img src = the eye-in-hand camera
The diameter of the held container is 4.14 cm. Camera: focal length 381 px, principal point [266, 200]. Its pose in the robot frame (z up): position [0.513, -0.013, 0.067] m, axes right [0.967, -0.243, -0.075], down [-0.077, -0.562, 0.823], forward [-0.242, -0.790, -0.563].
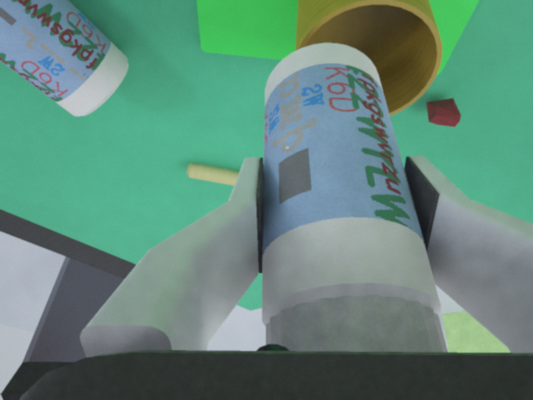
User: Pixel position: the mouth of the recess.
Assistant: [365, 70]

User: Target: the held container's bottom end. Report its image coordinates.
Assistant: [320, 91]

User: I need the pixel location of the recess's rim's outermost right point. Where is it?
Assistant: [436, 61]

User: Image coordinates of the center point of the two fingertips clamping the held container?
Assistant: [331, 192]

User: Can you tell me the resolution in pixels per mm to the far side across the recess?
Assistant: 2.2

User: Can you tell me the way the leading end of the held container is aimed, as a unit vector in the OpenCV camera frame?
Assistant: [0.01, -0.81, 0.59]

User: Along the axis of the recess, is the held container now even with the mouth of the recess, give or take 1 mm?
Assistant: no

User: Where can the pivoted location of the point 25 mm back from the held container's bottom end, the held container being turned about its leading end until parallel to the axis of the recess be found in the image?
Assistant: [321, 141]

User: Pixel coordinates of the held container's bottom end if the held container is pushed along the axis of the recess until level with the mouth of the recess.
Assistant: [320, 72]

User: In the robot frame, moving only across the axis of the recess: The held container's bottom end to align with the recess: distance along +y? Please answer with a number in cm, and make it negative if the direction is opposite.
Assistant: -0.22

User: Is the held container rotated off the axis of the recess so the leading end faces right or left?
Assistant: left

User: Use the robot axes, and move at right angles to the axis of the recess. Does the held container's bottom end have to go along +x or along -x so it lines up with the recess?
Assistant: +x

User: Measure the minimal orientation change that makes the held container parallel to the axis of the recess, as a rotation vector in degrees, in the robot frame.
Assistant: [1, -4, 0]

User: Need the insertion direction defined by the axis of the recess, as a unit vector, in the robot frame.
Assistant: [0.00, 0.00, -1.00]

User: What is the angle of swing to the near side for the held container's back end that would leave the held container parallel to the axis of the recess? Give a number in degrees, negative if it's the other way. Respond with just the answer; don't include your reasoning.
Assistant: -1

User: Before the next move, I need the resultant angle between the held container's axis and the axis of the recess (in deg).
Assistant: 4
